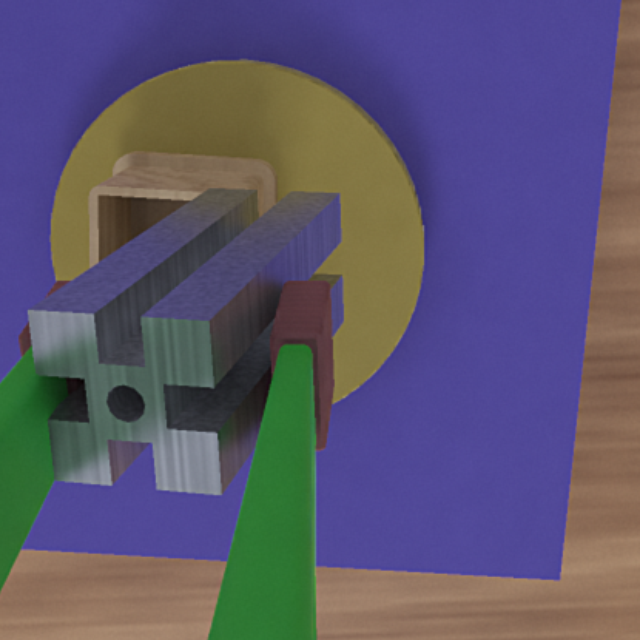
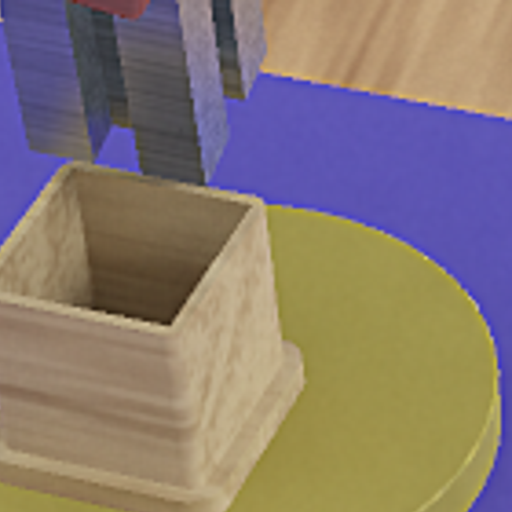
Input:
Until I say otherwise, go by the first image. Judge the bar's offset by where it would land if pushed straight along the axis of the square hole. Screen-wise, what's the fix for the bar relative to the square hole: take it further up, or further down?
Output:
Take it further down on the screen.
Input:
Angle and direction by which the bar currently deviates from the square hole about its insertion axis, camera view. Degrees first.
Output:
3.7° counterclockwise
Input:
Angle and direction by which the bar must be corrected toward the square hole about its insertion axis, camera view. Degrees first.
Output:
3.7° clockwise
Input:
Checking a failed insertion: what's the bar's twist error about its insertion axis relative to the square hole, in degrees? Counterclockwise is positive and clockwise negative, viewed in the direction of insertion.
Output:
3.7°
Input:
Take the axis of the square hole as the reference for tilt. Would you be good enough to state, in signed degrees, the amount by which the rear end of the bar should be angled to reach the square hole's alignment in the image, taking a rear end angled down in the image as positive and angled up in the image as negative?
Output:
-4.2°
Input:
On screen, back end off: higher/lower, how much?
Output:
Lower, 4.2°
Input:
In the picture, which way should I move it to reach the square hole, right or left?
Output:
left
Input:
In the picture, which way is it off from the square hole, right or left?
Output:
right
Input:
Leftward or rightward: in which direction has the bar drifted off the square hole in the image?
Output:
Rightward
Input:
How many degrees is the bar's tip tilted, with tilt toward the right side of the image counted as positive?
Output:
10.4°
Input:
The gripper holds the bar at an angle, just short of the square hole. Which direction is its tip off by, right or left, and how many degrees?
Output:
Right, 10.4 degrees
